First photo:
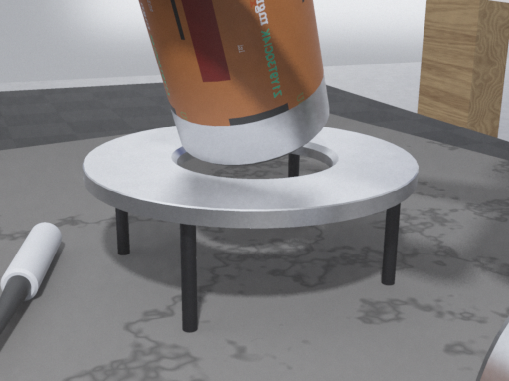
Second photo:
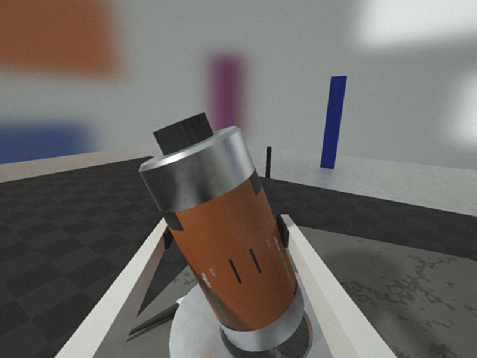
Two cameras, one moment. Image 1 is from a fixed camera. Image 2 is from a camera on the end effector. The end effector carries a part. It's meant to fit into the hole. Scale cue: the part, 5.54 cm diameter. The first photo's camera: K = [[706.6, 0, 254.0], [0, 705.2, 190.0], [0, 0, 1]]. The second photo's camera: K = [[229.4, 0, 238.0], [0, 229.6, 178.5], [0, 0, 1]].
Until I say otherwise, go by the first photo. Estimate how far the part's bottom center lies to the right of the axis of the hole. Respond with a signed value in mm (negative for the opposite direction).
0

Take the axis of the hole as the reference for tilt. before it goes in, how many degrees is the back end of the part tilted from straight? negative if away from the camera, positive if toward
+19°

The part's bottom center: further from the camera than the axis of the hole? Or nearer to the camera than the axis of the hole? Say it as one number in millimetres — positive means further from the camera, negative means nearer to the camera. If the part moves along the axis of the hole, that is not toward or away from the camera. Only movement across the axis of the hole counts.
-2

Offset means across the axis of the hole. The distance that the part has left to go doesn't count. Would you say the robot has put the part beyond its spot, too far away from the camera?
No

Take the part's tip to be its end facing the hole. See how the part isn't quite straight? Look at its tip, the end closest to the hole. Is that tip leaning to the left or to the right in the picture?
Right
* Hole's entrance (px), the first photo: (254, 155)
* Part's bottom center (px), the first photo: (254, 125)
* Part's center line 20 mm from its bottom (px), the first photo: (243, 77)
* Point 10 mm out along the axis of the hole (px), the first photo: (255, 129)
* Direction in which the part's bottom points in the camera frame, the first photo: [0.19, 0.79, 0.58]
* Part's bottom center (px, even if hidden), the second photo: (263, 309)
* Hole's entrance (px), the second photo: (265, 322)
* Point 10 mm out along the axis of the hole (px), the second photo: (266, 310)
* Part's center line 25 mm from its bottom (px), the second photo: (250, 280)
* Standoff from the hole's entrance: 12 mm
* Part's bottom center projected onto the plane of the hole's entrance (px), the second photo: (262, 323)
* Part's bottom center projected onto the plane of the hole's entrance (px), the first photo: (254, 156)
